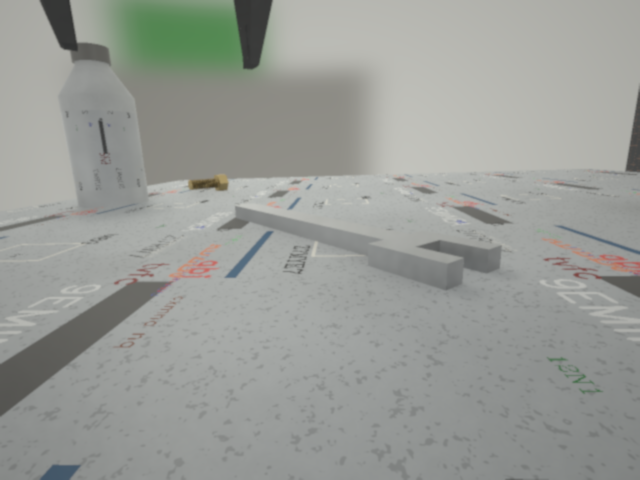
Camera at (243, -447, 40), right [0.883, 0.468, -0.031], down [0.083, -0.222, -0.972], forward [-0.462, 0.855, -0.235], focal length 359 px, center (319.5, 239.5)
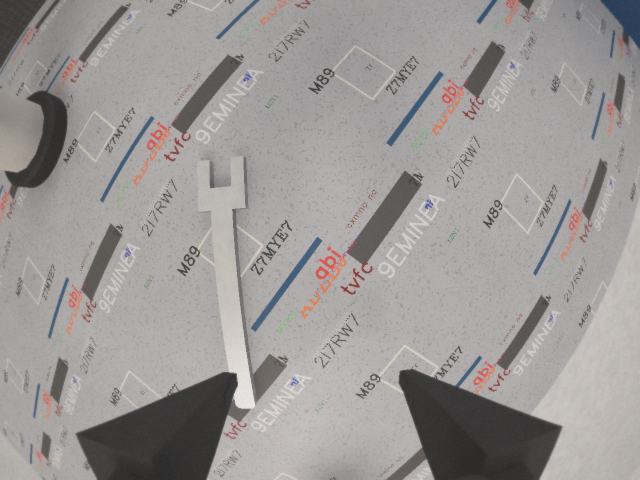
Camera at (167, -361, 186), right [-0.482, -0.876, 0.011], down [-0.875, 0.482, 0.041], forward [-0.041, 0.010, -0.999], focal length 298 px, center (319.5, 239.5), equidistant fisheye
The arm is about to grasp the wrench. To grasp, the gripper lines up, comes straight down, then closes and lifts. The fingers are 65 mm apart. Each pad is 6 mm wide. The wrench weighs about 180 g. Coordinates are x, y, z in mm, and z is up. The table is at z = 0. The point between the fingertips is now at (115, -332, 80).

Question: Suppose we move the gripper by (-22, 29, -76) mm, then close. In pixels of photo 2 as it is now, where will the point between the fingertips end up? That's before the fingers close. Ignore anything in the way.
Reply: (295, 368)

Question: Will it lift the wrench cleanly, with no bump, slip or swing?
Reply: No
